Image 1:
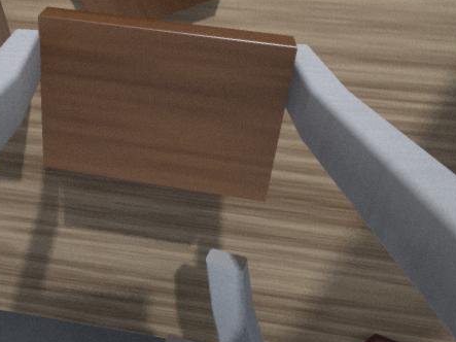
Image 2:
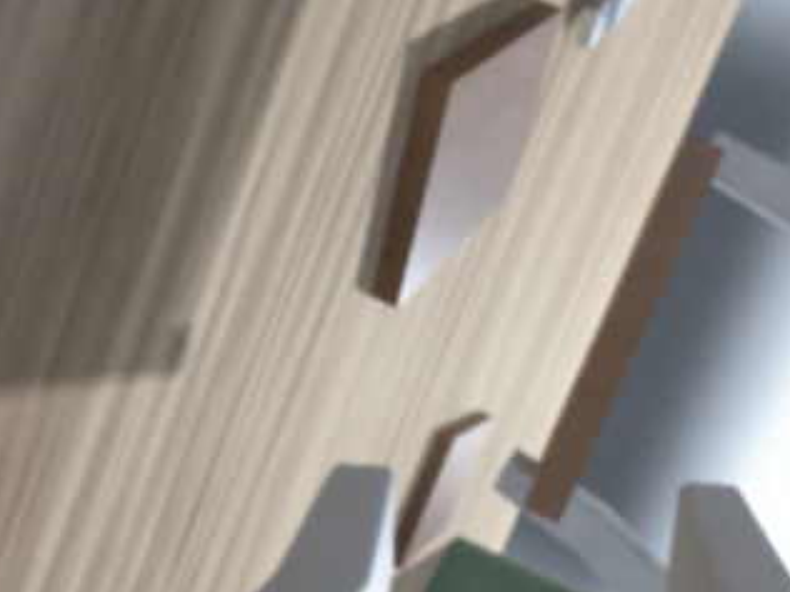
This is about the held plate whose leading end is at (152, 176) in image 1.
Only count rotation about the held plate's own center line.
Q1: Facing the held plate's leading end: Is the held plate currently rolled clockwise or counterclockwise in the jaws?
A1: counterclockwise

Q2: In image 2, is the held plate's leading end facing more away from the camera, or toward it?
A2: toward
